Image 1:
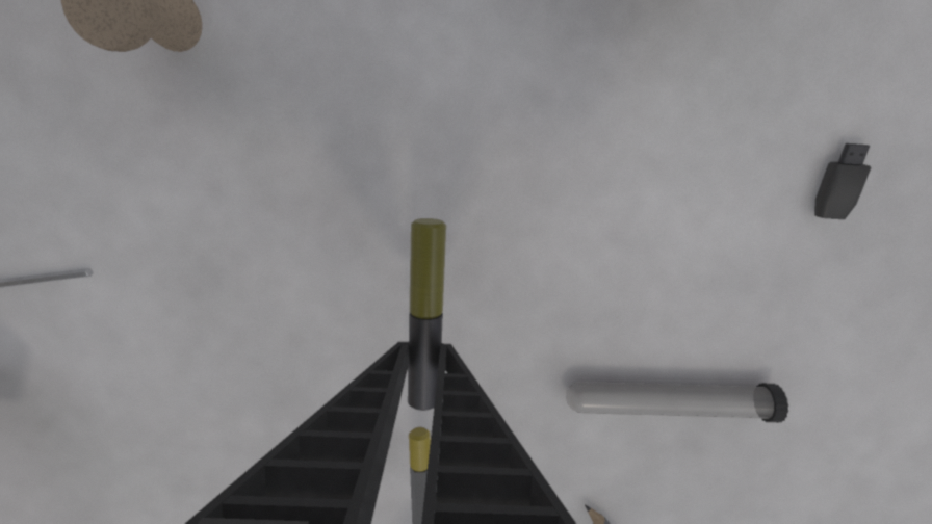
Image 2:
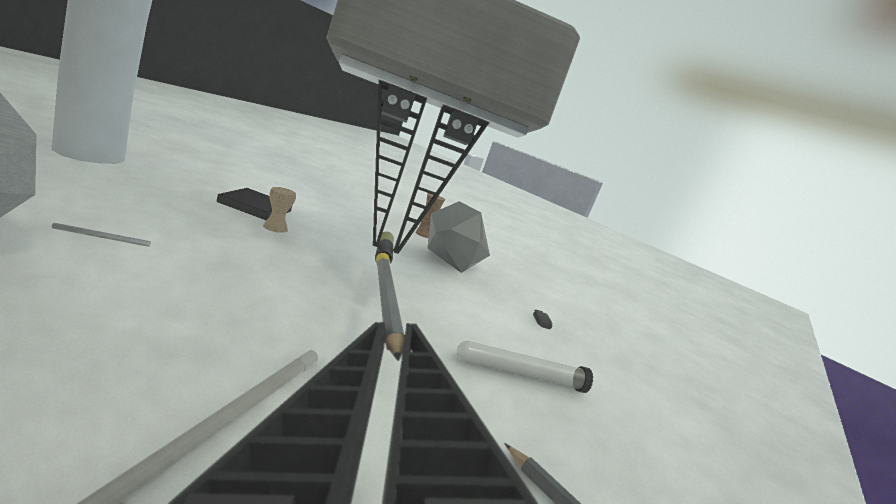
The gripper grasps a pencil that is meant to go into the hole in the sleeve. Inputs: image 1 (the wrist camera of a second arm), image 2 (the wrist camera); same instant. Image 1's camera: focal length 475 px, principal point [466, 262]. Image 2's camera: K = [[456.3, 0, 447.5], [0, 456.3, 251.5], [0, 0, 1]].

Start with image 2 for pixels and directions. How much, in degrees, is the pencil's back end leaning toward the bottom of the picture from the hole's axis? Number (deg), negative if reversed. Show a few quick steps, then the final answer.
Leading end at [382, 258]
50 mm back along its center line: [386, 280]
If it were straight, that would be at [379, 282]
The difference has a component of 1.6 px toward the top of the picture
At about 1.95 px/mm, that's 1.6 / 1.95 = 0.8 mm
Its back end leans asin(0.8 / 50) = 1° that way, so its leading end points toward the bottom of the picture
=> -1
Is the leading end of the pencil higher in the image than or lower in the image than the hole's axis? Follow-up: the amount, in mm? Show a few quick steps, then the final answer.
Leading end at [382, 258], hole at [383, 258]
Gap along the axis ≈ 10.6 mm
Pushed straight in, it lands at [383, 254]
Its miss has a component of 3.6 px toward the top of the picture
Scale that way ≈ 1.57 px/mm
Offset = 3.6 / 1.57 = 2.3 mm
=> 2.3 mm higher
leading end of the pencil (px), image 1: [419, 431]
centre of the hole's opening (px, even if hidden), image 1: [423, 401]
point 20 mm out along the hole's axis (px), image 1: [421, 450]
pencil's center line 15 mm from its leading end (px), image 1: [420, 468]
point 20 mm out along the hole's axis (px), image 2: [382, 266]
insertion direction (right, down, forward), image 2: [-0.10, -0.22, 0.97]
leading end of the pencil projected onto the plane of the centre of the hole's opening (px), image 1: [419, 405]
